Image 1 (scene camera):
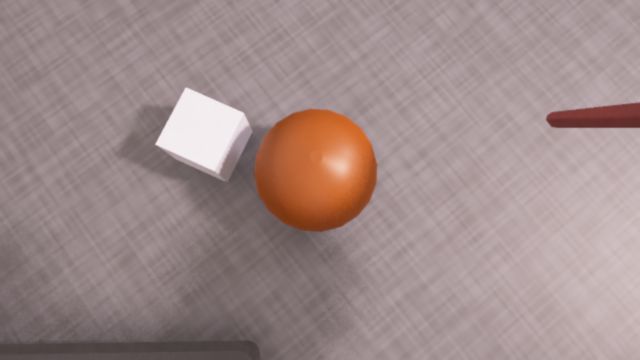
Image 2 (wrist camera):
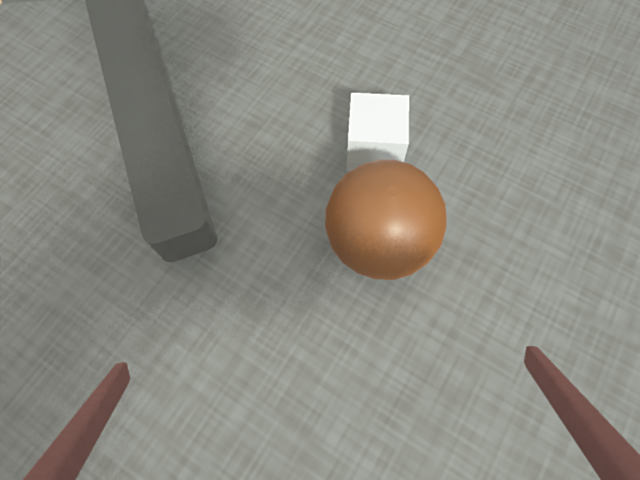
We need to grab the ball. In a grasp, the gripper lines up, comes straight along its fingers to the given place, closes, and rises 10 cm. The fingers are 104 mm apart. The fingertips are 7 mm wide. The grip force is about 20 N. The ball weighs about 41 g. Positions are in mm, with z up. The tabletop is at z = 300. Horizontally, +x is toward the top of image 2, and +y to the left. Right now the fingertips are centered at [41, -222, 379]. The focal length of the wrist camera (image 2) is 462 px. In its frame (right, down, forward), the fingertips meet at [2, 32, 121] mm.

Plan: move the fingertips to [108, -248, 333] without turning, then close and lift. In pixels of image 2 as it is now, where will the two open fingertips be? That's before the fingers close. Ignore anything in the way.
[263, 215] and [516, 204]

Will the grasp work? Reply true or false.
true

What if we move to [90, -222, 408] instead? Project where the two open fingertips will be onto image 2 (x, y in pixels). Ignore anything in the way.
[113, 149] and [536, 131]

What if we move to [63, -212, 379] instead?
[108, 287] and [477, 272]

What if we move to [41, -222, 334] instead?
[179, 386] and [475, 374]
